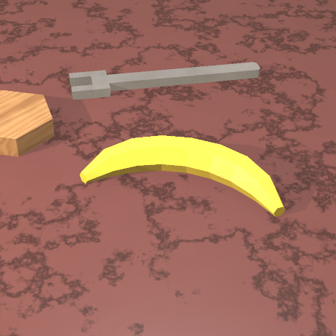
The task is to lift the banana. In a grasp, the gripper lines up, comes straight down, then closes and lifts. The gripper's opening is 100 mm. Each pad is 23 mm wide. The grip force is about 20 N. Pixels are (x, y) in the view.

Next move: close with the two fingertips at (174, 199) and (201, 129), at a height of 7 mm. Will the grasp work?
Yes.
